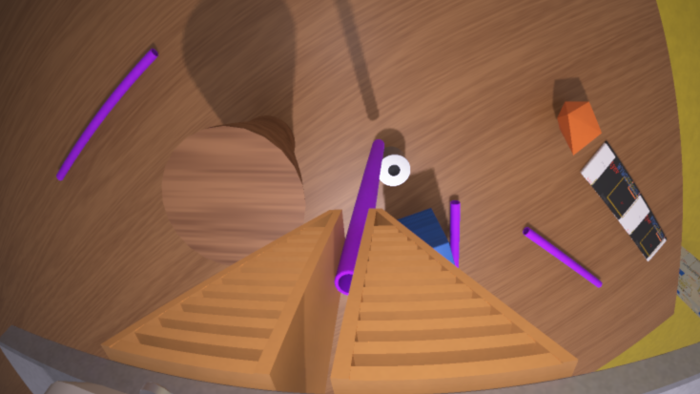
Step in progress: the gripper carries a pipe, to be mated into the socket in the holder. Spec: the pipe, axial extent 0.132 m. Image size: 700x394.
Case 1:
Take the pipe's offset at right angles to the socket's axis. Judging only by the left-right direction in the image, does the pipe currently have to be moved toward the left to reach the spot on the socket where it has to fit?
No

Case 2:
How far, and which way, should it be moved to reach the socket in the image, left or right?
3 mm right

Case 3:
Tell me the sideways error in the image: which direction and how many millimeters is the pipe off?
Left, 3 mm

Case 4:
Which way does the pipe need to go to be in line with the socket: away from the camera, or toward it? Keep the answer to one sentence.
It needs to go away from the camera.

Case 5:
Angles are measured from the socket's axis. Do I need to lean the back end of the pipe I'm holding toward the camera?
No.

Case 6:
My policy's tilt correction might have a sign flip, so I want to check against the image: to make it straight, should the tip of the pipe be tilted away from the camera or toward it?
The tip should be tilted toward the camera.

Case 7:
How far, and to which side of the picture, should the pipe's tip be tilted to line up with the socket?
7° to the left
